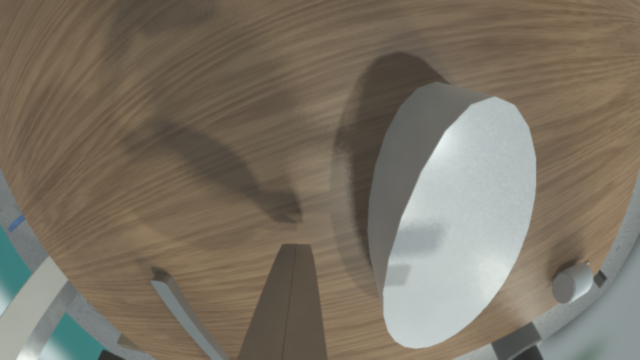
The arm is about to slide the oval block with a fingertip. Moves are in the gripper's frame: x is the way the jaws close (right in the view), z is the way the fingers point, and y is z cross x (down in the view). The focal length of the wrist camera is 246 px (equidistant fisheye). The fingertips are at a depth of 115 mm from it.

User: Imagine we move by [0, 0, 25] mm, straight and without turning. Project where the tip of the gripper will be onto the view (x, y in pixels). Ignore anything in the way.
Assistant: [299, 217]

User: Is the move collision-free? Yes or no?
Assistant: No

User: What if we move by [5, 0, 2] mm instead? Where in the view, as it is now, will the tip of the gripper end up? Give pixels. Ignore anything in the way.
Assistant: [306, 244]

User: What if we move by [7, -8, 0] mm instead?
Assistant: [310, 234]

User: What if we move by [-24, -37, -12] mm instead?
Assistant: [225, 192]

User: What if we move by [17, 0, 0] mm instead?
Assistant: [332, 247]
